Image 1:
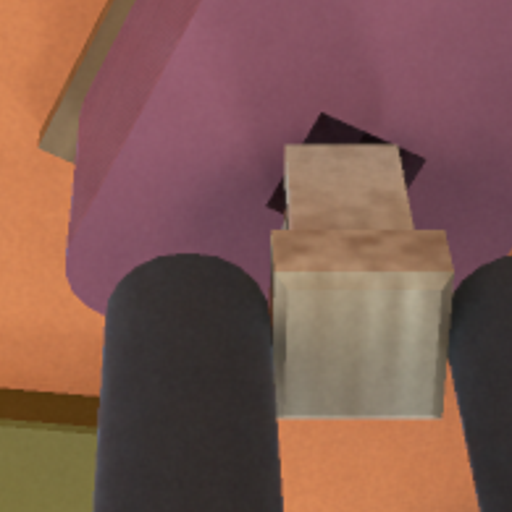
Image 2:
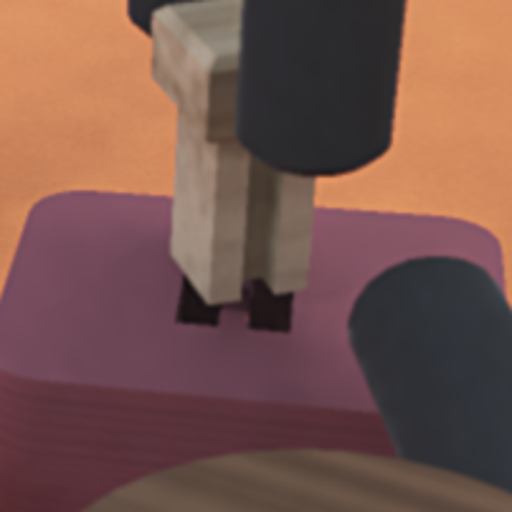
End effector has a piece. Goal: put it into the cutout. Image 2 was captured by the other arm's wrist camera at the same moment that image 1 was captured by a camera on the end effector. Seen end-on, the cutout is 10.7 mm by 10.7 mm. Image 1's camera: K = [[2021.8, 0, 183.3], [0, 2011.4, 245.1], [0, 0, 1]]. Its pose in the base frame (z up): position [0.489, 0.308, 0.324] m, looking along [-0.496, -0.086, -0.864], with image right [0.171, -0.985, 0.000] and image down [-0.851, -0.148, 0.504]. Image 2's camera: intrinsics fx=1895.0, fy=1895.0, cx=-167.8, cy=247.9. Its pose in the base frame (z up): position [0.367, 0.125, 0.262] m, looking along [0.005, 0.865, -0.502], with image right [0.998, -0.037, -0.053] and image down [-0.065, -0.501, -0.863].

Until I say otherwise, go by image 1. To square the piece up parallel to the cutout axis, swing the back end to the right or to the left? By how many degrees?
0°
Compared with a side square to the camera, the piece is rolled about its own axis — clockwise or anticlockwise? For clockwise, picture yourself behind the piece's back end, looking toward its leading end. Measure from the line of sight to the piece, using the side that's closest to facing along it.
clockwise
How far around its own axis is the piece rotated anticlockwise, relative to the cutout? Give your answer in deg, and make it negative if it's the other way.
26
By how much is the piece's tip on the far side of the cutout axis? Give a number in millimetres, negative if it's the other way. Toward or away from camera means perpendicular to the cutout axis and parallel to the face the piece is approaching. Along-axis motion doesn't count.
-0.5
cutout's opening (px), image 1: (345, 183)
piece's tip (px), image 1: (339, 193)
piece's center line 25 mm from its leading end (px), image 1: (360, 347)
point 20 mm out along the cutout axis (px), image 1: (362, 299)
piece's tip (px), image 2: (237, 271)
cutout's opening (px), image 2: (236, 298)
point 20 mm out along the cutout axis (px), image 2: (247, 112)
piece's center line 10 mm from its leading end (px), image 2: (243, 179)
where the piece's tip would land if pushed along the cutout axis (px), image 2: (236, 294)
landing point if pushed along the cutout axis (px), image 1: (337, 179)
